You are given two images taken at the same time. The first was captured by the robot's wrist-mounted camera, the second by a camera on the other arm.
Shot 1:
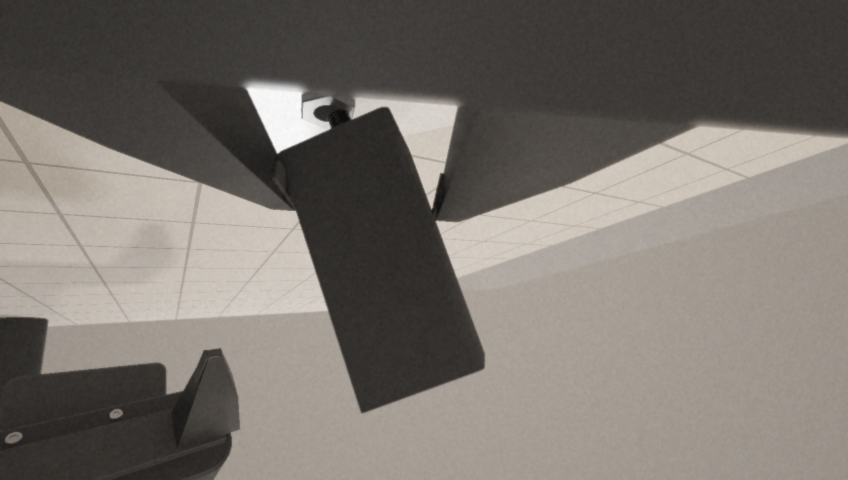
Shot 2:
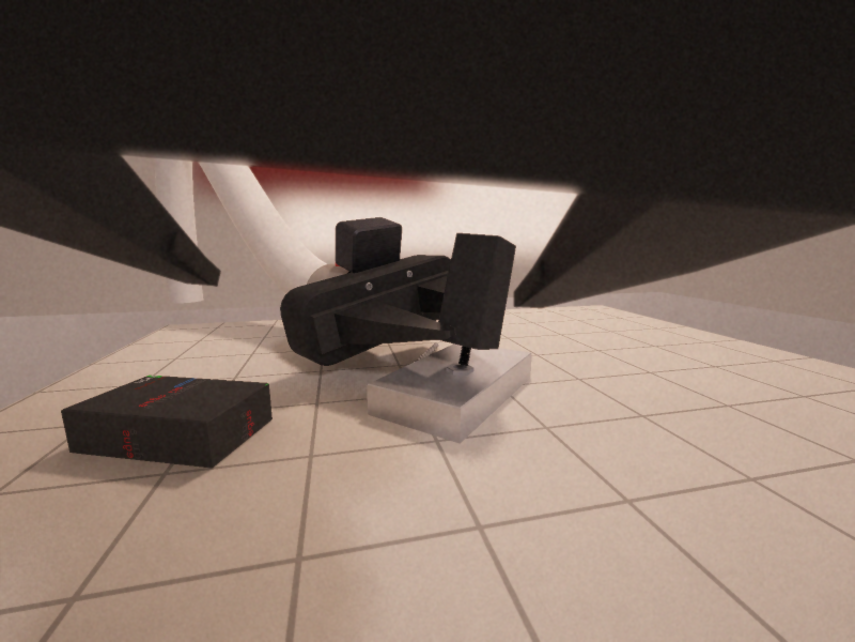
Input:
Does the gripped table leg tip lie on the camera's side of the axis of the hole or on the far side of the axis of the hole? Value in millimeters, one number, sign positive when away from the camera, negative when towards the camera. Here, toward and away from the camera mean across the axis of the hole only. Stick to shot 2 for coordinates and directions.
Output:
+1.9
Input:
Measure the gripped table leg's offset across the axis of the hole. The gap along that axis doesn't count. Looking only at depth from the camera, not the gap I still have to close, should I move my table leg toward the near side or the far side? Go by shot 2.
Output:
Toward the near side.
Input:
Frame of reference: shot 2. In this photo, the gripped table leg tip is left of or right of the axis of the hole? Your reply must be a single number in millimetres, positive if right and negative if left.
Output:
+1.8
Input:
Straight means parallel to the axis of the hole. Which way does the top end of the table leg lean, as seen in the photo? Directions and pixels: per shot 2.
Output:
Right
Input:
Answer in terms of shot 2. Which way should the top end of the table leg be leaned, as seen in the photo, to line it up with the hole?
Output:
Left
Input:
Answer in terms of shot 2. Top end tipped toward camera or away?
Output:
away
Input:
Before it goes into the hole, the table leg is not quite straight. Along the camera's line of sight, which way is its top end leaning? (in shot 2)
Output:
Away from the camera
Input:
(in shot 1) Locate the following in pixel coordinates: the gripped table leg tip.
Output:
(338, 115)
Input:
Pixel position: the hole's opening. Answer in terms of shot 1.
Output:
(328, 113)
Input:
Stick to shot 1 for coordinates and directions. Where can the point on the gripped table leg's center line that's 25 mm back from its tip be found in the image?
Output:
(367, 200)
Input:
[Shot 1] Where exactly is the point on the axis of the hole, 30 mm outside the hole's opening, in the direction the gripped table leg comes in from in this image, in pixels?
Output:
(334, 221)
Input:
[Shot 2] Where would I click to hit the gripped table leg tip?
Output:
(463, 364)
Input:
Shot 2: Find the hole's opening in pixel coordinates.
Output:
(460, 366)
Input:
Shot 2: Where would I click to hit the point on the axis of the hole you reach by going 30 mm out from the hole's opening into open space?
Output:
(460, 313)
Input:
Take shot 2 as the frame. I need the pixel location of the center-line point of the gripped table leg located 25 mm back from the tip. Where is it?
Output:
(471, 320)
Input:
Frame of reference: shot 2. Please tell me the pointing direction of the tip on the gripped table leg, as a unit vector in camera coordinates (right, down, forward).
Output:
[-0.18, 0.98, 0.06]
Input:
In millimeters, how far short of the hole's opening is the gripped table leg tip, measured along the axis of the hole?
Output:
0.8 mm
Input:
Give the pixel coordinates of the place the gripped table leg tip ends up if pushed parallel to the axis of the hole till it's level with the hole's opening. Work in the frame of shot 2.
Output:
(463, 365)
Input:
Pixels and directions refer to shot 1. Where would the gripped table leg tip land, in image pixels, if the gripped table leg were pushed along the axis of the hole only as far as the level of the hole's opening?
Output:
(338, 113)
